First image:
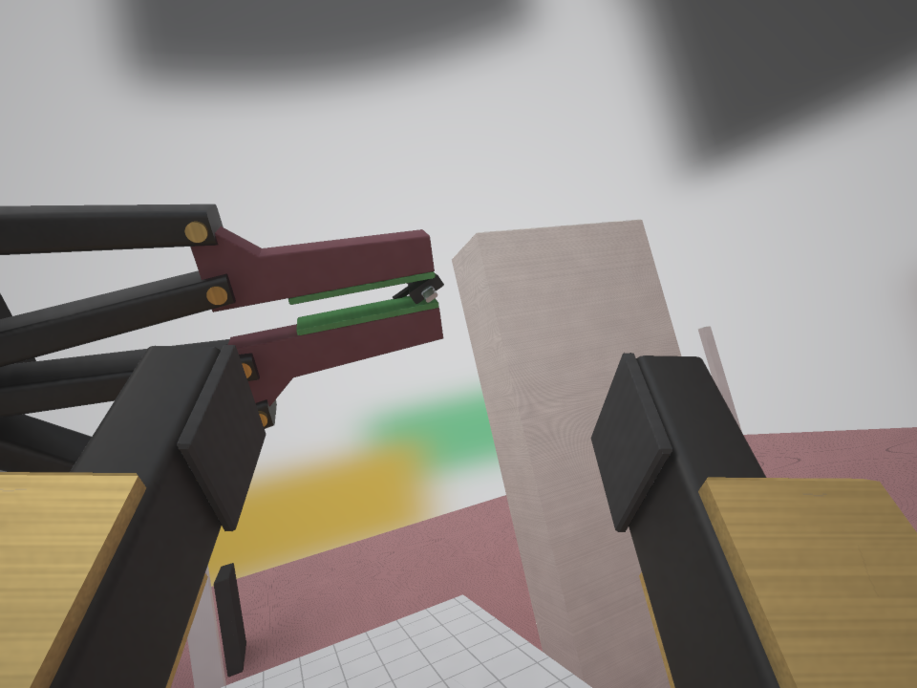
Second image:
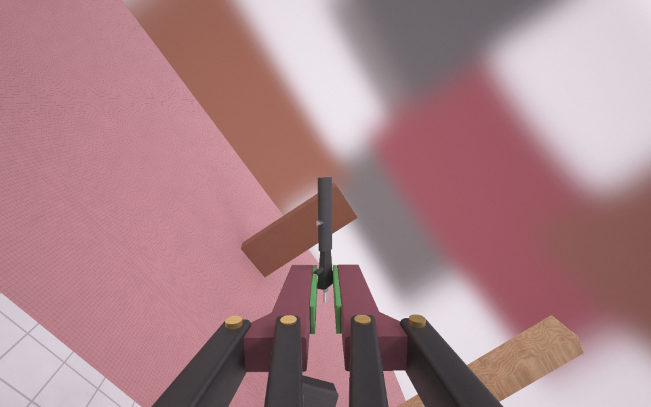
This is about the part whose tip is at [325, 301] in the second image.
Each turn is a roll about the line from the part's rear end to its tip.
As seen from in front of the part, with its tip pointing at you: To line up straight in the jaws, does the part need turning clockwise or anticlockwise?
Clockwise
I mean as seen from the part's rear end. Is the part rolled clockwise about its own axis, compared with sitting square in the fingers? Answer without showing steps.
Yes
